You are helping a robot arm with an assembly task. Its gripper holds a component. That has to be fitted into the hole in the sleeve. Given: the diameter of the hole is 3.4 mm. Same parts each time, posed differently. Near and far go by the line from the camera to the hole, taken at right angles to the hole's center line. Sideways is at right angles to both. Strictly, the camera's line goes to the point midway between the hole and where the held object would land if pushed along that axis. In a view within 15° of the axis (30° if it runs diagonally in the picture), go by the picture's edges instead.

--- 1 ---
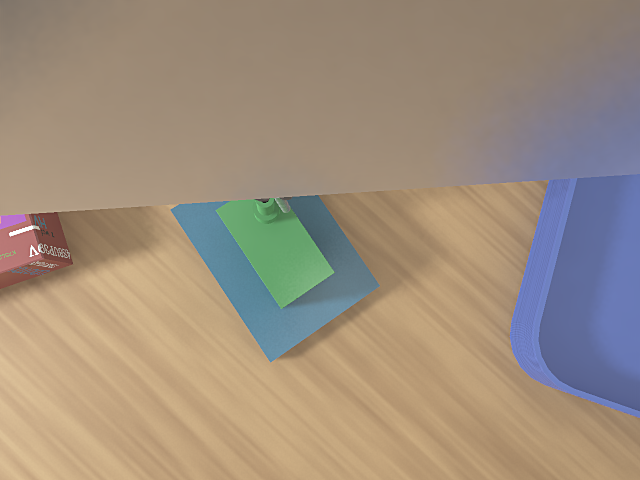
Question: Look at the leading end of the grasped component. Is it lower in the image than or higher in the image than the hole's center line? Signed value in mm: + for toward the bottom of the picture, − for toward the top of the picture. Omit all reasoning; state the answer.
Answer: 5.1
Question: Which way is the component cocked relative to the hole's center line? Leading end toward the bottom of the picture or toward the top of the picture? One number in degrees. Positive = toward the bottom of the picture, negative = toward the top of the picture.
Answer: -1
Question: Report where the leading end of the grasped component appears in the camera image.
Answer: (286, 208)

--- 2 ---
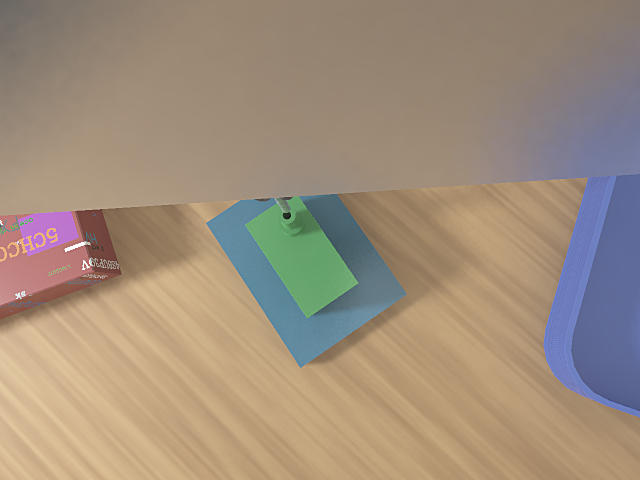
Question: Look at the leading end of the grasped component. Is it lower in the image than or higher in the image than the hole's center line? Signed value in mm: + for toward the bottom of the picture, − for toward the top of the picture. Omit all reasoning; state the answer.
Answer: 0.3
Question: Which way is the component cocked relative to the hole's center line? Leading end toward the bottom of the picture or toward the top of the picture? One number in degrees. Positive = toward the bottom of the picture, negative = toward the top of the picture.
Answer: -1
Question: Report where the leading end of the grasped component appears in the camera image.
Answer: (286, 208)

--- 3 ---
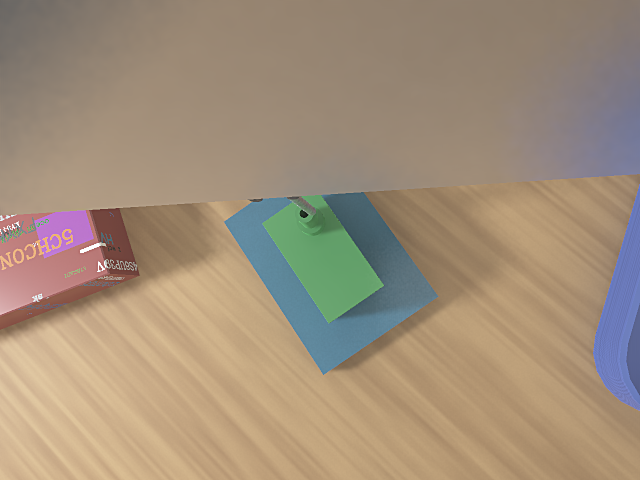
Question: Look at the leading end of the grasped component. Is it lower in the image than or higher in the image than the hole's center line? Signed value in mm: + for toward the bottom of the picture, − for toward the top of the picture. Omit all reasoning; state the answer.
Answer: -0.2
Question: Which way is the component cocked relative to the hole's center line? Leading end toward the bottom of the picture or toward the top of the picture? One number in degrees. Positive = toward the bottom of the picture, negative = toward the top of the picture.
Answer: 3
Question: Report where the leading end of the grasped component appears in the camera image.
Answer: (312, 211)

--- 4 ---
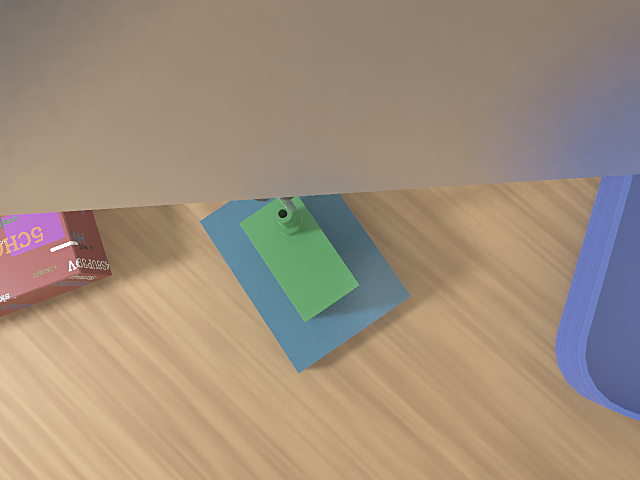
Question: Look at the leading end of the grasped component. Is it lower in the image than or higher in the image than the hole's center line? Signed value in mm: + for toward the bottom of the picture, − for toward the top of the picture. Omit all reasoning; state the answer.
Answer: -1.2
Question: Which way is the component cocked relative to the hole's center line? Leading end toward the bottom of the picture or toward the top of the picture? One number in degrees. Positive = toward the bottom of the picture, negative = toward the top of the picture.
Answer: 0
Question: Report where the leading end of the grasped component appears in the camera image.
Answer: (291, 208)

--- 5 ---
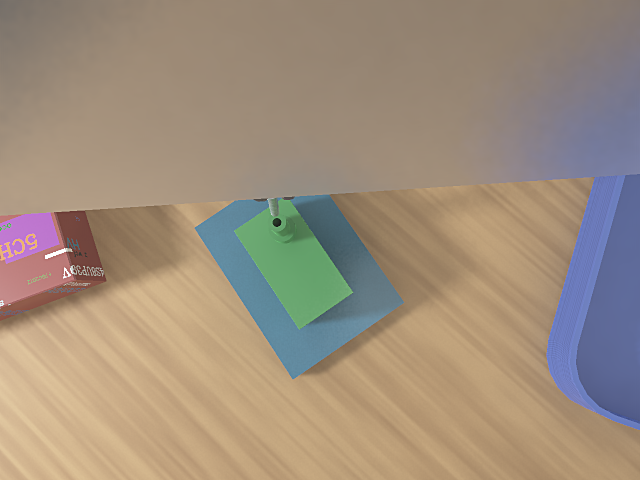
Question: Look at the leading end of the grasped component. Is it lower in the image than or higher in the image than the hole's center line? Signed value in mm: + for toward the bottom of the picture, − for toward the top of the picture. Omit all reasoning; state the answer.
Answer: -2.8
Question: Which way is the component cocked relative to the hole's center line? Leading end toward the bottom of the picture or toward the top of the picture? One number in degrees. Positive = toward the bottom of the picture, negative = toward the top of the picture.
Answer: 2
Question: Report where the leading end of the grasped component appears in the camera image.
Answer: (275, 212)

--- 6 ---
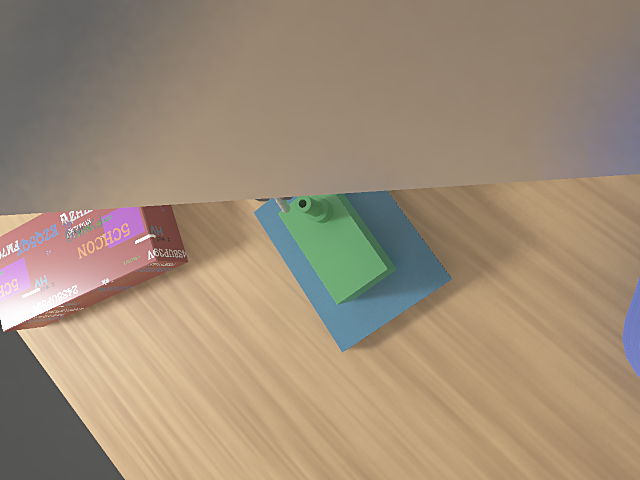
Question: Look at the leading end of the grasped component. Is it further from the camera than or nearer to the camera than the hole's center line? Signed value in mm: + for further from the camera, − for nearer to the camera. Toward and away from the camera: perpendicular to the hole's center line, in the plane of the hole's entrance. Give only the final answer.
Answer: -1.5
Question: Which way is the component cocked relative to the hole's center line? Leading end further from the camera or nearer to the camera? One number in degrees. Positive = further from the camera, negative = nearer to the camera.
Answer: 15
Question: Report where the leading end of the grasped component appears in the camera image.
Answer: (286, 208)

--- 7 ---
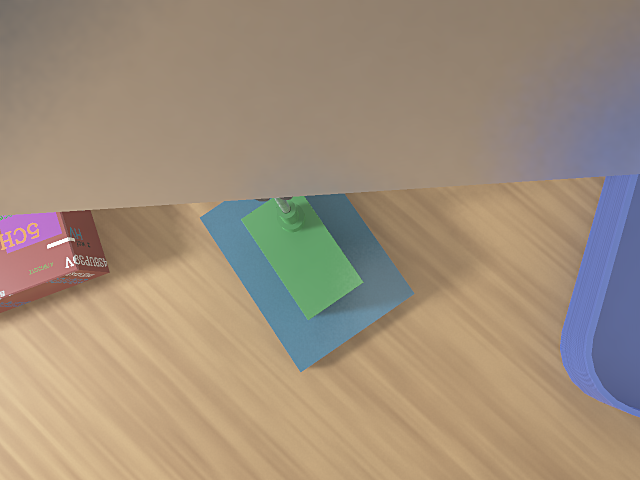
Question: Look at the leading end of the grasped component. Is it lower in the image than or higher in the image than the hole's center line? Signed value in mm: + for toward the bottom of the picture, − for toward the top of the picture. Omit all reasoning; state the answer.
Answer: 0.0
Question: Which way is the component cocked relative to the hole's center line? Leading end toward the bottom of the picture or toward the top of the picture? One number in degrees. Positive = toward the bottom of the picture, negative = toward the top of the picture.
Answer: 0
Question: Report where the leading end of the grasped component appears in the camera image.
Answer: (286, 208)

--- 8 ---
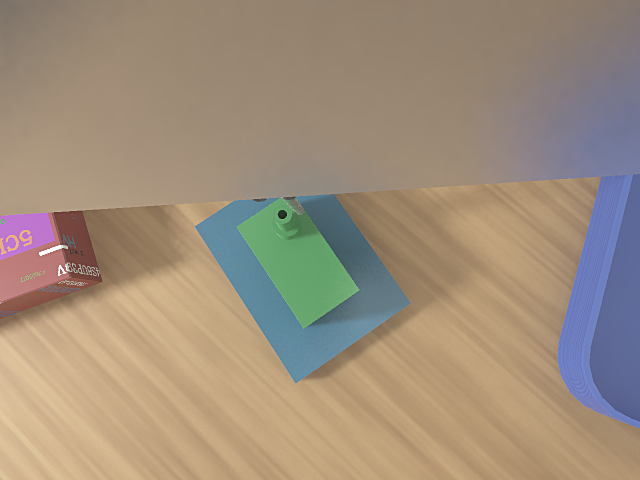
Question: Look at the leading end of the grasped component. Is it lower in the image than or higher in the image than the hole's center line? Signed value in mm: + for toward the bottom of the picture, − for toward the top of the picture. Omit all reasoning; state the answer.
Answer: -1.2
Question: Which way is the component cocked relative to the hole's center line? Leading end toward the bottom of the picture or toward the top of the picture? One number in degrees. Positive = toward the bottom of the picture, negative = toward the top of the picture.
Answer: -1
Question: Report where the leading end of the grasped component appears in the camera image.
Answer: (300, 211)
